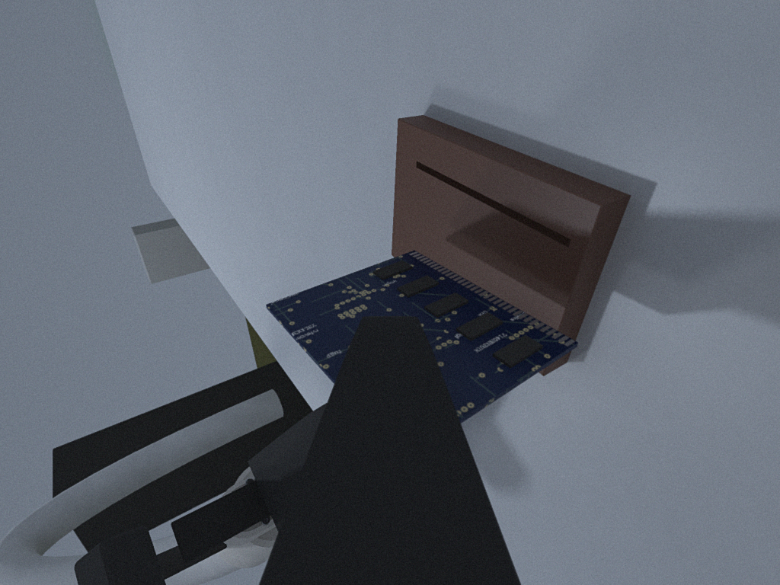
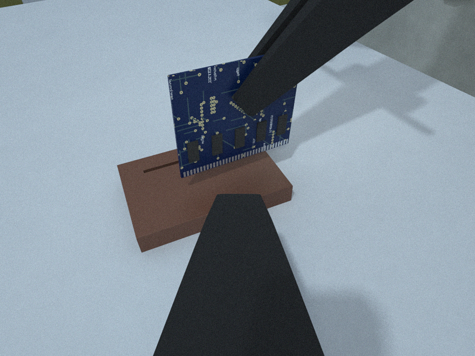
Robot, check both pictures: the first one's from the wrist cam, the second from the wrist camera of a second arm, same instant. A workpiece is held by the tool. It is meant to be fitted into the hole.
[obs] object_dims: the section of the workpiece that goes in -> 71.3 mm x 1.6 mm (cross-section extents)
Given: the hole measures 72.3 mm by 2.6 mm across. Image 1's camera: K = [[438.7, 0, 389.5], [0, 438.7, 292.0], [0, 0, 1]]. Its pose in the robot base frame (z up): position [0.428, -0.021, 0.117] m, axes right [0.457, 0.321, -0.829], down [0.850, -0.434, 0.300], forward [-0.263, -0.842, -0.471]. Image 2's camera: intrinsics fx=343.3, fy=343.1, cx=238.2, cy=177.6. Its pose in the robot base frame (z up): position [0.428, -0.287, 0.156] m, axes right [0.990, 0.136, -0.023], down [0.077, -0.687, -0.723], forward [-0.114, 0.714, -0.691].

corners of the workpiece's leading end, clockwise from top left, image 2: (182, 176), (284, 142), (286, 144), (184, 177)
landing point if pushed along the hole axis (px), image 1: (503, 281)
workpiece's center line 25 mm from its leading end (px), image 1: (425, 317)
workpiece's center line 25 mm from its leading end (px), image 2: (238, 124)
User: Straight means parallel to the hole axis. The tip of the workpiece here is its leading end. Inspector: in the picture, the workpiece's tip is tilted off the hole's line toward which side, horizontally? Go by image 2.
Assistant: Left
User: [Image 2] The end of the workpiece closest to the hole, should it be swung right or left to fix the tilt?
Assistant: It should be swung right.
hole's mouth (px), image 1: (480, 197)
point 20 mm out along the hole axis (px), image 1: (434, 210)
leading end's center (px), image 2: (237, 159)
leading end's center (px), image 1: (482, 290)
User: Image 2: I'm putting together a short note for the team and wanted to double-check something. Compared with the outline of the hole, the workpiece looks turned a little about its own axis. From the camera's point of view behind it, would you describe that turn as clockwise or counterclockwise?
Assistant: Counterclockwise
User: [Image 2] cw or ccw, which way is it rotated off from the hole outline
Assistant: ccw
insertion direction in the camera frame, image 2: [0.02, 0.72, 0.69]
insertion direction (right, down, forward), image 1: [0.83, -0.30, 0.47]
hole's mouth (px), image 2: (199, 156)
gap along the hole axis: 10.0 mm
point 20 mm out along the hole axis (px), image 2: (195, 130)
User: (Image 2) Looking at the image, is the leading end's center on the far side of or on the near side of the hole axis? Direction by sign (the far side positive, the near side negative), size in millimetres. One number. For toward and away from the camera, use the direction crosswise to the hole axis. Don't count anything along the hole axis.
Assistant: -17.9
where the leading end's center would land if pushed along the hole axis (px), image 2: (238, 171)
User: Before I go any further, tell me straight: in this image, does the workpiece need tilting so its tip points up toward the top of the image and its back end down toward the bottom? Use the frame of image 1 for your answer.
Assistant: No
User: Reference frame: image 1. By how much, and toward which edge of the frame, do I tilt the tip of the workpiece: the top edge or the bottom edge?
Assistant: 2.1° toward the bottom edge
